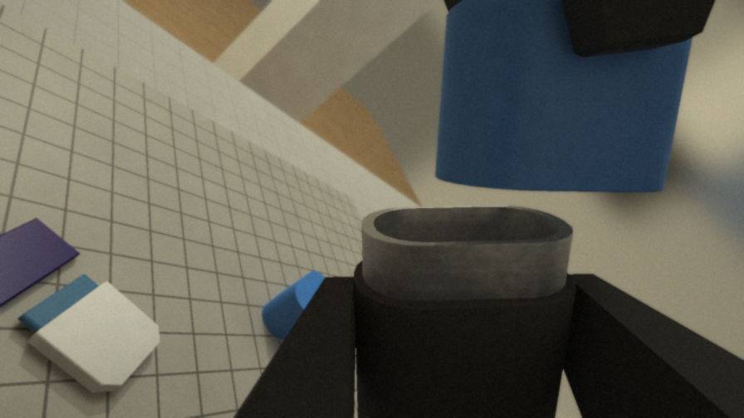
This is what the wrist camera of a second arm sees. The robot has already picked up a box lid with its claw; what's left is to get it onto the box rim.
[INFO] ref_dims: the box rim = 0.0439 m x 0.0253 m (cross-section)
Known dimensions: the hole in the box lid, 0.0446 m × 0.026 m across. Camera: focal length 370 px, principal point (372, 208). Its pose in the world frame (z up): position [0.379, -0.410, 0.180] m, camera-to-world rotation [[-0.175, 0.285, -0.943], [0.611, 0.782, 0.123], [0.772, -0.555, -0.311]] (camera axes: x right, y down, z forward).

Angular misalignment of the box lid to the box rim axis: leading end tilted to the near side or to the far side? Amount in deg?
Near side, 6°
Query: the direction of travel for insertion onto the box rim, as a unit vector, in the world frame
[0.00, 0.79, -0.61]
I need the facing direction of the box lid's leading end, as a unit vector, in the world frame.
[0.11, 0.77, -0.63]
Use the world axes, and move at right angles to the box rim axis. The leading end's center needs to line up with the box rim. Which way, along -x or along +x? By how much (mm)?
+x, 5.7 mm
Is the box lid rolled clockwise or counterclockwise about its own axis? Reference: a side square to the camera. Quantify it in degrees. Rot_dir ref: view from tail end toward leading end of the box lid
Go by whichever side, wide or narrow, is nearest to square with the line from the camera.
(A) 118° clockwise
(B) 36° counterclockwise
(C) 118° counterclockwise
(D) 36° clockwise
B
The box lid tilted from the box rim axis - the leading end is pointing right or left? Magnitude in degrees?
Left, 1°
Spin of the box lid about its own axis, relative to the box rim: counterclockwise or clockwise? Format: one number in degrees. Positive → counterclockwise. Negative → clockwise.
+9
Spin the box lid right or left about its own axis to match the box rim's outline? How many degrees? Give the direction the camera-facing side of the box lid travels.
Left, 9°
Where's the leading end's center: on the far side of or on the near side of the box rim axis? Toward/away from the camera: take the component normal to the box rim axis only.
Far side
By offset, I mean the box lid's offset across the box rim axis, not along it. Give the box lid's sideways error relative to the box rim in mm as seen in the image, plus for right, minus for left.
+15.6 mm
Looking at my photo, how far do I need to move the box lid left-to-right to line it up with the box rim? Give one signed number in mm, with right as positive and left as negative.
-15.6 mm
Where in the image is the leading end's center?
(543, 182)
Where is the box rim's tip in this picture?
(462, 222)
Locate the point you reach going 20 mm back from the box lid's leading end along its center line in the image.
(555, 86)
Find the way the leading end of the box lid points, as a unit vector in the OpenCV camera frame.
[-0.04, 0.98, 0.19]
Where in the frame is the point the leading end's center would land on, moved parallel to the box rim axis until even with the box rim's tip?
(538, 217)
